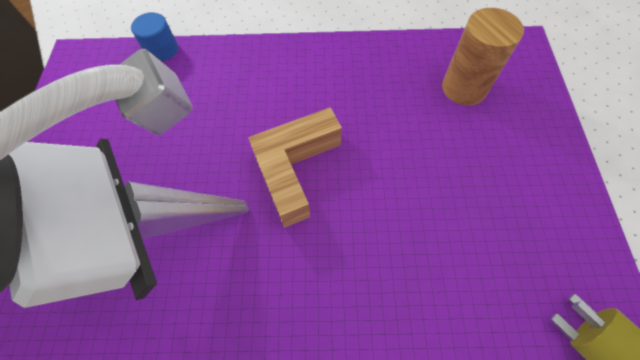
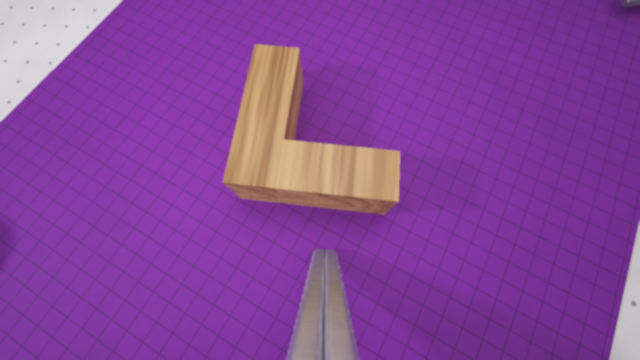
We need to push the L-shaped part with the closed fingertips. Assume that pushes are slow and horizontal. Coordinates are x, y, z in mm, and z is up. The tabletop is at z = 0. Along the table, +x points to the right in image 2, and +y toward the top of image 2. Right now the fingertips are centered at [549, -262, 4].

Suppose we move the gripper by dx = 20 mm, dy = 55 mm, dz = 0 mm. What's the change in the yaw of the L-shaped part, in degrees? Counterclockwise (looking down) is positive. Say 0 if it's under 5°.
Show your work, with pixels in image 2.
The push goes from [325, 252] to [360, 150].
In image 2, it goes mostly up.
The center of mass is at [296, 146]. Projected to the push's height, it's at [298, 154].
The push's line passes right of the center of mass.
Pushing up, right of the center of mass, turns it counterclockwise.
Answer: 33

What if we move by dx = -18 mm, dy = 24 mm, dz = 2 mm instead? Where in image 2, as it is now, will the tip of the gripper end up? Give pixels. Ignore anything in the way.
[290, 204]

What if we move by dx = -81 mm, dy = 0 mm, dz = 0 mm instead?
[165, 252]

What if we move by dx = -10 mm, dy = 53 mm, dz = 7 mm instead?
[305, 149]
